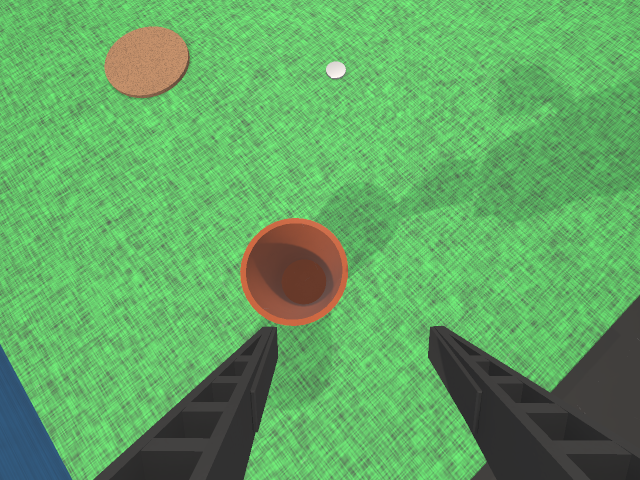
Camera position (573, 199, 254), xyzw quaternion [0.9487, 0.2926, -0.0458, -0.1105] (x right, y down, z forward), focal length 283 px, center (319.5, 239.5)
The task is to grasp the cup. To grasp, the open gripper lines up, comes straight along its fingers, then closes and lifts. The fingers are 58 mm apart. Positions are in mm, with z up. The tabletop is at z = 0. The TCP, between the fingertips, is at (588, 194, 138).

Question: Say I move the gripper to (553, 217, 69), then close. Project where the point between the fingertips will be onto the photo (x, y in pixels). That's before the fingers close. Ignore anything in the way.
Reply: (316, 267)

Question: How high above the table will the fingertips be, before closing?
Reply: 69 mm

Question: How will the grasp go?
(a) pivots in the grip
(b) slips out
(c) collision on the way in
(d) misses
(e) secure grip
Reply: e
